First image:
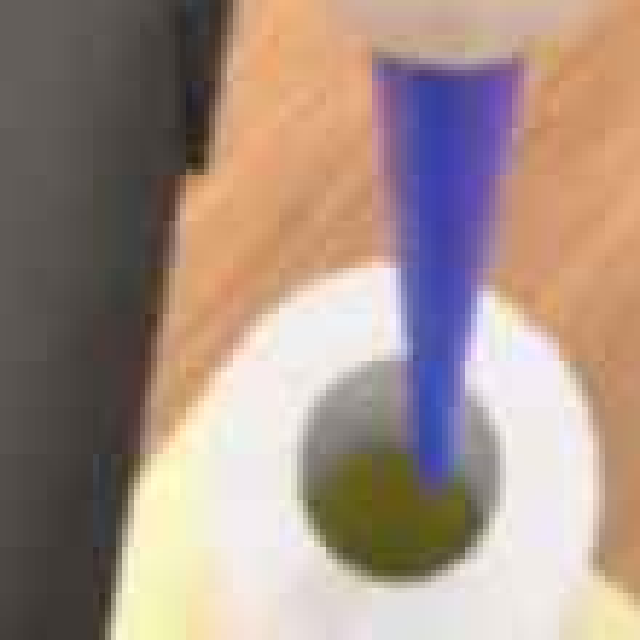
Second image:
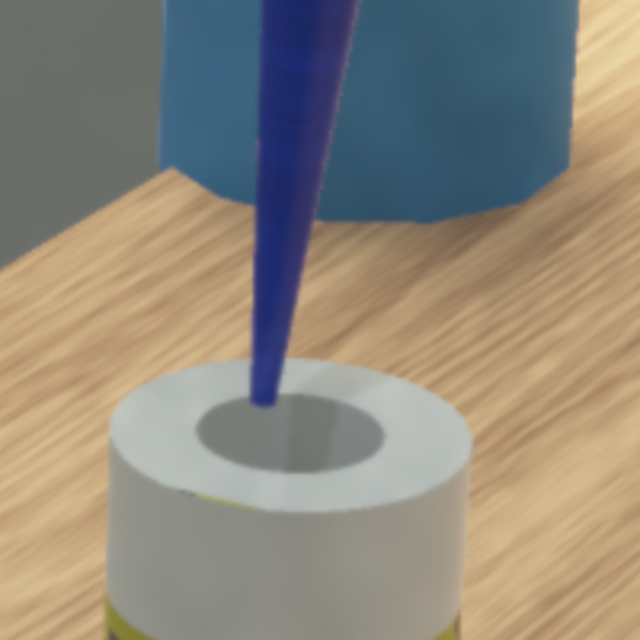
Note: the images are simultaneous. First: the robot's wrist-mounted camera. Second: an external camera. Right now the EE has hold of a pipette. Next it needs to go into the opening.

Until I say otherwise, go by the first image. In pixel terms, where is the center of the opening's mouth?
(400, 464)
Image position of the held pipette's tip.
(432, 462)
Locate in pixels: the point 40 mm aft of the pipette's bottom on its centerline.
(448, 64)
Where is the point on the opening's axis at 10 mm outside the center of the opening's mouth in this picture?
(411, 387)
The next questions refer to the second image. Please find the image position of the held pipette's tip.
(262, 401)
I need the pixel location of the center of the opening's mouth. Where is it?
(290, 432)
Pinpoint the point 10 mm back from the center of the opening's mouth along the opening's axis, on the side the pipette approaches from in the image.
(296, 304)
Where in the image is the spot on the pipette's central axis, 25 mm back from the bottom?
(300, 79)
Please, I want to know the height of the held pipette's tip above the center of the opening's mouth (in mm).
2.2 mm
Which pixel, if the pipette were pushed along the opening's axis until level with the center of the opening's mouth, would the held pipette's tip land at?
(261, 428)
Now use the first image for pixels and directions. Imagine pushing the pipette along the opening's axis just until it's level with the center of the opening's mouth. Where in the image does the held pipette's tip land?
(429, 478)
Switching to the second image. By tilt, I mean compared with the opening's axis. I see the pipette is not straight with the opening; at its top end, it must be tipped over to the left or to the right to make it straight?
It must be tipped to the left.
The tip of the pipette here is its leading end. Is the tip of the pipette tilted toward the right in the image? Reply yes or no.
no
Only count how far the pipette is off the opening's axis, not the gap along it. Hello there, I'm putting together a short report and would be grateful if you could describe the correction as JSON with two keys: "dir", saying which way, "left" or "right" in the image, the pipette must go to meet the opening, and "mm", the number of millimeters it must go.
{"dir": "right", "mm": 2.0}
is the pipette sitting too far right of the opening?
no
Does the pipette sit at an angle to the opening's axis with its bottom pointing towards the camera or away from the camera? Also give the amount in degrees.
Away, 2°
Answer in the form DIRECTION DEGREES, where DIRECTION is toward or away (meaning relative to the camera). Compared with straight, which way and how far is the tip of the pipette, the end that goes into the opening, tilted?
away 2
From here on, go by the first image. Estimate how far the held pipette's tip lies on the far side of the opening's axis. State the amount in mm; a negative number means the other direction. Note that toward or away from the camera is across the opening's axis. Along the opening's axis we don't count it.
-0.5
